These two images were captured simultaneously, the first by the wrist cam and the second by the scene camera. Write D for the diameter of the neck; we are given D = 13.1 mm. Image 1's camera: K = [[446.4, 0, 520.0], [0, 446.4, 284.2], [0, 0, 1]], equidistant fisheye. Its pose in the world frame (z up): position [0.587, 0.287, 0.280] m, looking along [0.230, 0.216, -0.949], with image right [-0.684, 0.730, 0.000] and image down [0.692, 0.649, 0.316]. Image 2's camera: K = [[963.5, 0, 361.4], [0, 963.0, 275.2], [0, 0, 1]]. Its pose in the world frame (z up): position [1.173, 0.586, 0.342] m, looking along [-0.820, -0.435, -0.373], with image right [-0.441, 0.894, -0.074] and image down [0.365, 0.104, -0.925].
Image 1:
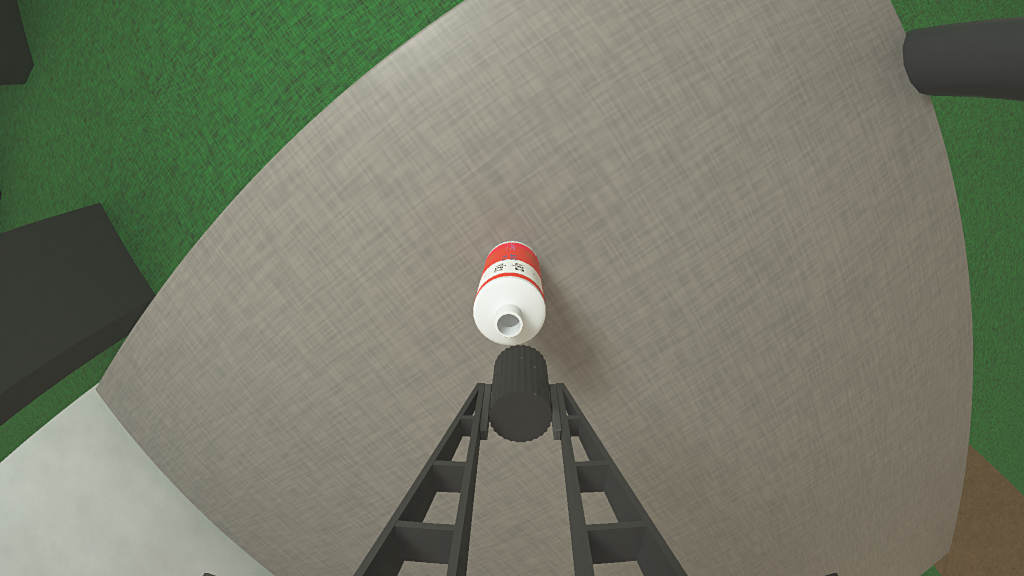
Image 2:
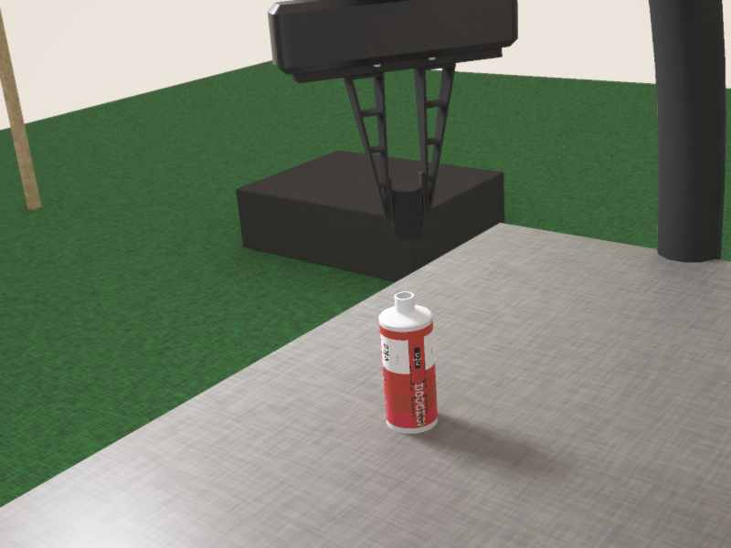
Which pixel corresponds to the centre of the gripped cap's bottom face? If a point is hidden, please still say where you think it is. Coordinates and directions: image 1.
[520, 368]

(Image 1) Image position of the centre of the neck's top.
[508, 324]

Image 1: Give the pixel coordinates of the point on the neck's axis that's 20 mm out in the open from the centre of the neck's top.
[507, 344]

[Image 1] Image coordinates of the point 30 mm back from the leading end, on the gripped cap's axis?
[520, 414]

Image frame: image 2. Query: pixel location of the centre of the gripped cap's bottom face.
[408, 235]

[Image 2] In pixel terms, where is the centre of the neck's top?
[404, 295]

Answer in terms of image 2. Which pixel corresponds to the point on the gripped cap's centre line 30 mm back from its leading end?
[405, 190]

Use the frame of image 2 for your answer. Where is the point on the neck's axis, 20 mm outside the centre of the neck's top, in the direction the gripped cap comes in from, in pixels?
[402, 267]

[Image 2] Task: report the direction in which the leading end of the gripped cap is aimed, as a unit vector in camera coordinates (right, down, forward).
[0.07, 0.93, 0.37]

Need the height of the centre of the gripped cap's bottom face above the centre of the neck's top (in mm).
41 mm

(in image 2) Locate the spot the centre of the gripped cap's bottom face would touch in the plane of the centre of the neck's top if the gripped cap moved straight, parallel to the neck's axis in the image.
[411, 293]

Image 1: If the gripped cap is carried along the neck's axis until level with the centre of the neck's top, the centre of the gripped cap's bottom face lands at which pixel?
[520, 324]

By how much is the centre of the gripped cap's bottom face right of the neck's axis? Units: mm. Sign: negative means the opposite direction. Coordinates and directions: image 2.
5

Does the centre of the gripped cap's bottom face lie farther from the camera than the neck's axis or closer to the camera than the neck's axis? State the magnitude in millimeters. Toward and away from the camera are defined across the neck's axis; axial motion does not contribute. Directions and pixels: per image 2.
Farther, 2 mm

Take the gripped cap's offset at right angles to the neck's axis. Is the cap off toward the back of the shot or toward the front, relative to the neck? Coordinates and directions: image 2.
Toward the back

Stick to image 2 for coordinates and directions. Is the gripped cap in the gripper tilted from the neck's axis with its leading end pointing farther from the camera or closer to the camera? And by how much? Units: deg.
0 degrees
